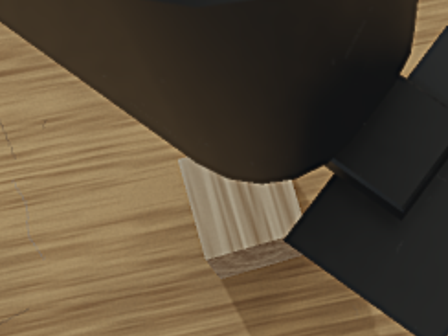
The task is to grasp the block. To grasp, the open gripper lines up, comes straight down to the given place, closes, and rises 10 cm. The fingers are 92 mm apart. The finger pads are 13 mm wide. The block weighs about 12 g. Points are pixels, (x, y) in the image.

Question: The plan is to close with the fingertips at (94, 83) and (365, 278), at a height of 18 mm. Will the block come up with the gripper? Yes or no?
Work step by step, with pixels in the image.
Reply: Way in: clear.
The fingers overlap it by 9 mm from their tips.
Width at the pads: 38 mm
Once gripped, the pads press on it head-on.
Weight: about 12 g
Center of mass: (247, 208), 2 mm horizontally from the middle of where it's gripped
The pads can hold that.
Answer: Yes
